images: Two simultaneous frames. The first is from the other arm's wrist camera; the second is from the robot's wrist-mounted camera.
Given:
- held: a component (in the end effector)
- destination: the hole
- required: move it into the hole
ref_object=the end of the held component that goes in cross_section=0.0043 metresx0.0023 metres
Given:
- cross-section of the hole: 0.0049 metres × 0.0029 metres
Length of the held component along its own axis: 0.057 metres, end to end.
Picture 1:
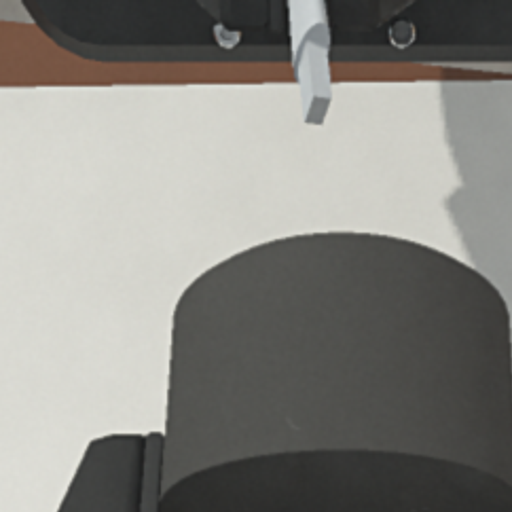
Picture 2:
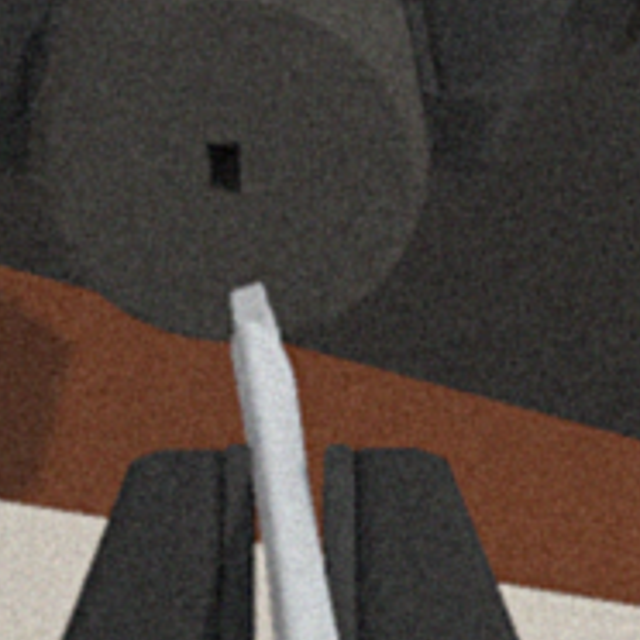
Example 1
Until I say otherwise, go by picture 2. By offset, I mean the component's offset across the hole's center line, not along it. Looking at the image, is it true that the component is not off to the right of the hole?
No

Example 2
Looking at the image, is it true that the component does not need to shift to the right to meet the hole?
Yes

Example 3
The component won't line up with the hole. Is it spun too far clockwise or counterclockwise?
It's spun 16° too far counterclockwise.

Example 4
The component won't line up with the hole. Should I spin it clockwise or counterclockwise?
Spin it 16° clockwise.

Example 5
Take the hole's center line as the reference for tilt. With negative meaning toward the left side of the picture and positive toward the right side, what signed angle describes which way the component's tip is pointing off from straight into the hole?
-6°

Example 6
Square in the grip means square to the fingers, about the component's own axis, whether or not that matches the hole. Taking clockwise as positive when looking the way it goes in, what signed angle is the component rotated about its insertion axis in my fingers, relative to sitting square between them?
-16°

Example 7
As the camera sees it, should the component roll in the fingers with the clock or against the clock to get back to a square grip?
with the clock

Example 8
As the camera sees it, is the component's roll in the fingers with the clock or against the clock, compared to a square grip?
against the clock

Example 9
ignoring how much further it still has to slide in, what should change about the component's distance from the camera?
make it farther
